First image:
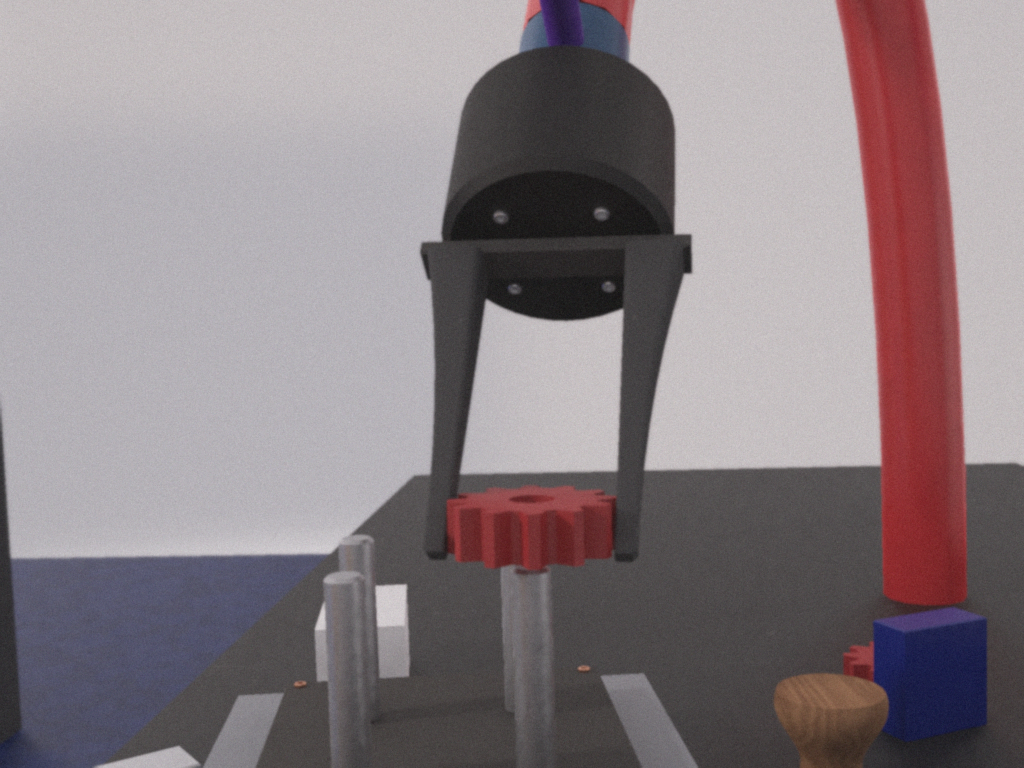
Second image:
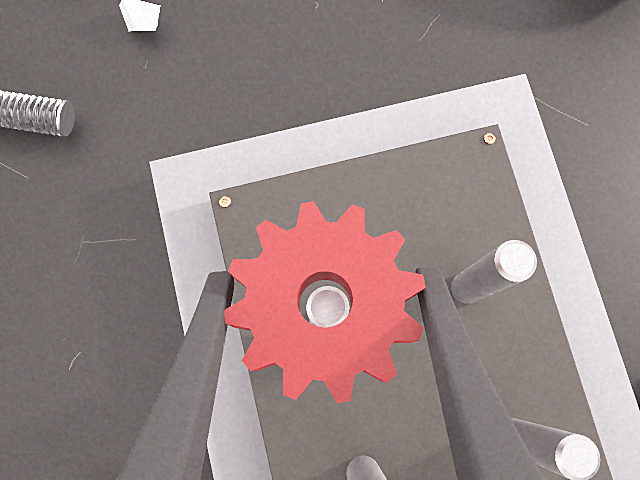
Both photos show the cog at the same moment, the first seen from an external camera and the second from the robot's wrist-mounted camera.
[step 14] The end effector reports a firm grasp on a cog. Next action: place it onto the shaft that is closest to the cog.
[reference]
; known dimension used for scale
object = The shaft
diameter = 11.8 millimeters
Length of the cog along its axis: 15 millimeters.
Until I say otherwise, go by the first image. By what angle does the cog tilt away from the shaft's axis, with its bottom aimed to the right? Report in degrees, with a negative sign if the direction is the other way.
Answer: -0.5
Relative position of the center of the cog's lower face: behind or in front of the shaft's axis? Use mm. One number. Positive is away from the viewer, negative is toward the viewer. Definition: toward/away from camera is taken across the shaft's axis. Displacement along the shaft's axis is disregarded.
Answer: -0.2
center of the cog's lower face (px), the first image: (532, 550)
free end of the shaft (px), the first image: (530, 566)
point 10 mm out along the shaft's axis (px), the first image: (529, 532)
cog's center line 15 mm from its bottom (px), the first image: (531, 499)
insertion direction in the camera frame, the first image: [0.03, 1.00, 0.08]
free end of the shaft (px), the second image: (328, 307)
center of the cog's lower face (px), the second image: (324, 305)
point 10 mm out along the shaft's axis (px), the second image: (328, 303)
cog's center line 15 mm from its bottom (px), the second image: (324, 299)
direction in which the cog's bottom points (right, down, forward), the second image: [0.01, 0.20, 0.98]
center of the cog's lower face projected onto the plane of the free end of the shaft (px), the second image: (324, 306)
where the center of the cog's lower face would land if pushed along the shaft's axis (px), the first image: (533, 566)
